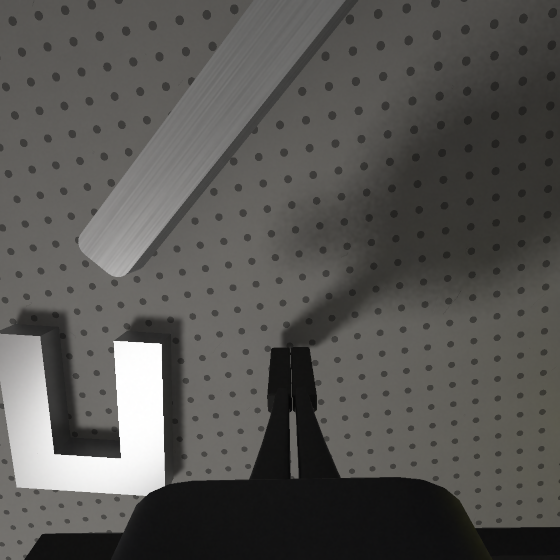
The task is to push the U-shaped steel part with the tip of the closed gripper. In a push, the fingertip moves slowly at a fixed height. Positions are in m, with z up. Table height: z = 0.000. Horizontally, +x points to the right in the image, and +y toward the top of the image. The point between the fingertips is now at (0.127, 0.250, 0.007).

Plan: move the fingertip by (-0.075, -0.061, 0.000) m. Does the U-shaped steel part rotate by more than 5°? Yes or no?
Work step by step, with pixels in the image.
The push goes from (290, 354) to (147, 461).
In the image, it goes mostly left.
The center of mass is at (92, 421).
The push's line passes below the center of mass.
Pushing left, below the center of mass, turns it clockwise.
Answer: Yes
